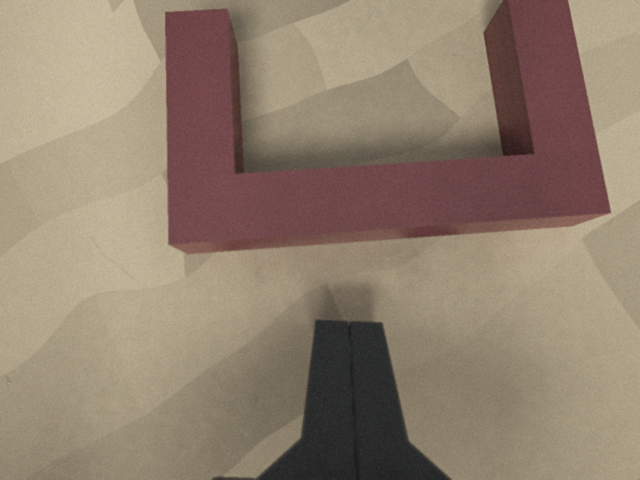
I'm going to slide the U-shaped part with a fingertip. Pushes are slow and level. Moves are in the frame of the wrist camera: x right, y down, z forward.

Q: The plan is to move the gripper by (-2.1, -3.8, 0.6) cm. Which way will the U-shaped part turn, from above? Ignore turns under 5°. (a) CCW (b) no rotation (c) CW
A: c

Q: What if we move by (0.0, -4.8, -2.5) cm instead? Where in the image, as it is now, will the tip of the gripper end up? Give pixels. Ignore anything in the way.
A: (355, 109)
